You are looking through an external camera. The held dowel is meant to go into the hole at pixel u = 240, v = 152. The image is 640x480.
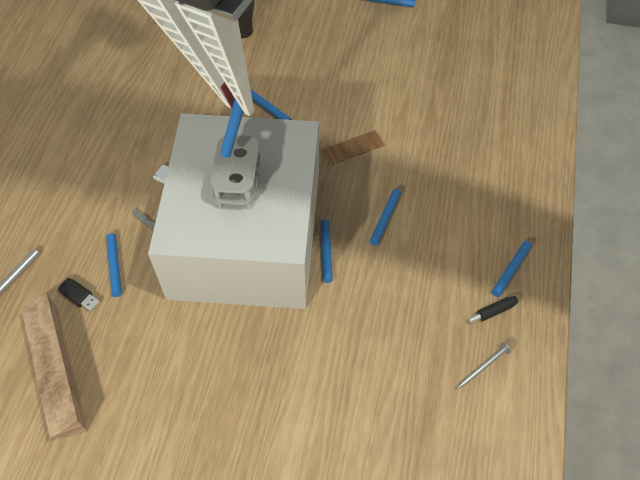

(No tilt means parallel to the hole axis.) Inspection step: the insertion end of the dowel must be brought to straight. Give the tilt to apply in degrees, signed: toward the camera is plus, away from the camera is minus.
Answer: -4°
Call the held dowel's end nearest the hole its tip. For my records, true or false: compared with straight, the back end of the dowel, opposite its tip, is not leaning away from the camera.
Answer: False
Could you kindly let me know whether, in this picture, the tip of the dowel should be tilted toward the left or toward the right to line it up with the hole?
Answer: The tip should be tilted toward the right.
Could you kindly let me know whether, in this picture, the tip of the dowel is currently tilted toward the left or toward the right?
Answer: The tip is tilted toward the left.
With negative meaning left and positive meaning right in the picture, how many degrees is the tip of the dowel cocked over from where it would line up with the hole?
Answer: -18°
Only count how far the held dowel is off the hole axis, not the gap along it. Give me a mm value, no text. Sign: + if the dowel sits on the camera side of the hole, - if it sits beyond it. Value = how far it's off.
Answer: 10.7
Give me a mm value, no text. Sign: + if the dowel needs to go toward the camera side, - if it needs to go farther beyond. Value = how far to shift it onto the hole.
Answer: -10.7
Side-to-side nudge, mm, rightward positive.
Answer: 12.1 mm
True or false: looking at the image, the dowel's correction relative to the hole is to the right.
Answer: True
